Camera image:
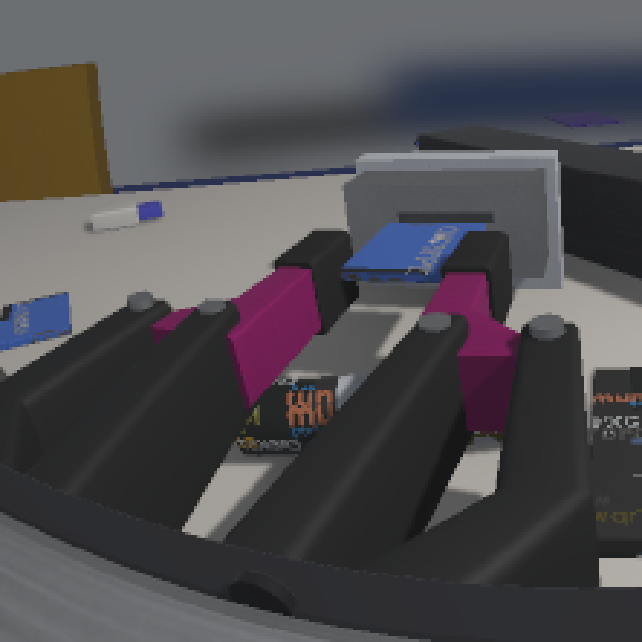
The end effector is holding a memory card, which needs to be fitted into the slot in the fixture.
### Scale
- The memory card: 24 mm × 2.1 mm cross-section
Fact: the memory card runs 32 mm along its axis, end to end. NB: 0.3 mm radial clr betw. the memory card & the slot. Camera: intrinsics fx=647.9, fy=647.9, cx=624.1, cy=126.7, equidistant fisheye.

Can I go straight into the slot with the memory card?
Yes. It's lined up and straight, so push it straight in.
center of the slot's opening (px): x=445, y=217
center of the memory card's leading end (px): x=437, y=226
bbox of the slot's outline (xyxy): [397, 212, 493, 223]
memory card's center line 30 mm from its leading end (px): x=399, y=273
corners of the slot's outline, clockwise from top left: x=397, y=212, x=493, y=212, x=493, y=223, x=398, y=222
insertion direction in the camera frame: [-0.02, -0.16, 0.99]
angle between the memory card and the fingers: 0°
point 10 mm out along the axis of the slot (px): x=434, y=230
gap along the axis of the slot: 7 mm
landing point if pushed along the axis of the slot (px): x=444, y=217
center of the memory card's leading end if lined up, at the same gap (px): x=437, y=227
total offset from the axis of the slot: 0 mm
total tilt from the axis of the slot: 0°
